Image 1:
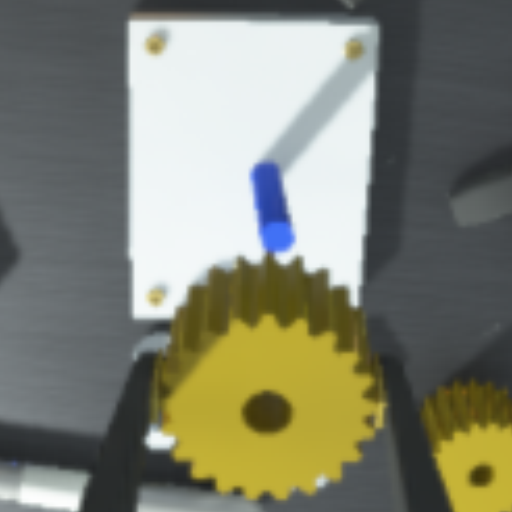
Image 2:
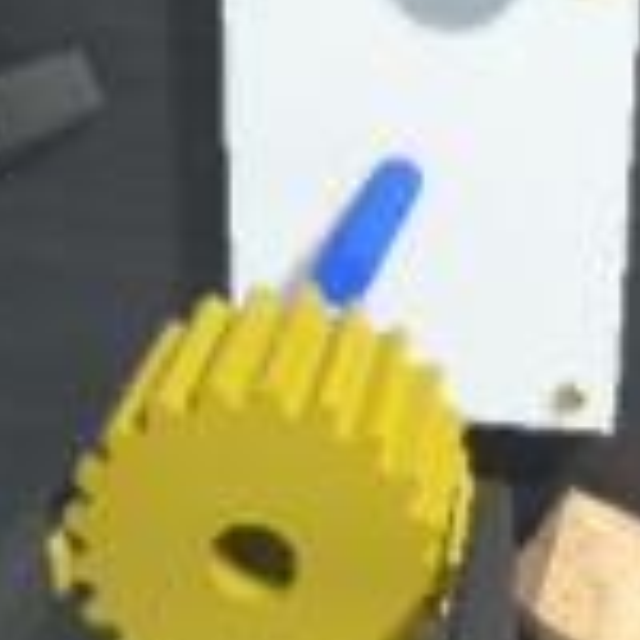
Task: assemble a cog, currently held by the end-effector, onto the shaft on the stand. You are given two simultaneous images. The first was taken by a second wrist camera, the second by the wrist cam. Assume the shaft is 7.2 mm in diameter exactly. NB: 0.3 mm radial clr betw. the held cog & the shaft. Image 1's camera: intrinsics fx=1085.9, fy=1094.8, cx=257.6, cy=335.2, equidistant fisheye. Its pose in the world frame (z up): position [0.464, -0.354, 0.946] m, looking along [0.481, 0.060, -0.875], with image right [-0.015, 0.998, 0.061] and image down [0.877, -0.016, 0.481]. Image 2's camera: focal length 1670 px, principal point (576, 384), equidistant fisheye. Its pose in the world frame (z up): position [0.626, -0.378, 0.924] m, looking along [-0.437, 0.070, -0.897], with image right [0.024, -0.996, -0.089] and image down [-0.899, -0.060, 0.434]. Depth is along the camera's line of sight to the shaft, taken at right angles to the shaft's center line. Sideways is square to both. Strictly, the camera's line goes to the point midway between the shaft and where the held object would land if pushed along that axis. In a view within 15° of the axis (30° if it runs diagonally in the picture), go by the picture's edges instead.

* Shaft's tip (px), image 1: (277, 238)
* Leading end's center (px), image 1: (268, 341)
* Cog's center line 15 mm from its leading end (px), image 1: (267, 389)
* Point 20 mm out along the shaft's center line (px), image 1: (285, 282)
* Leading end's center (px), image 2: (294, 444)
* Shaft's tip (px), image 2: (340, 279)
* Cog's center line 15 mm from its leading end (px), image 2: (266, 524)
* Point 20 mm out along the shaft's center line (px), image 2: (299, 351)
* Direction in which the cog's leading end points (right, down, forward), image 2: [0.01, -0.43, 0.90]
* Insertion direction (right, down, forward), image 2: [0.09, -0.43, 0.90]
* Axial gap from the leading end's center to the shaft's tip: 41 mm
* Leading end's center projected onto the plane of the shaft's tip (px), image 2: (379, 279)
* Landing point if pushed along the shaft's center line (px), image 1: (254, 240)
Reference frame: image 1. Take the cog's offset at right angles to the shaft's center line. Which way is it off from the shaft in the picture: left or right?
Left
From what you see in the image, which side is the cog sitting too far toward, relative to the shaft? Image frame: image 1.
The left
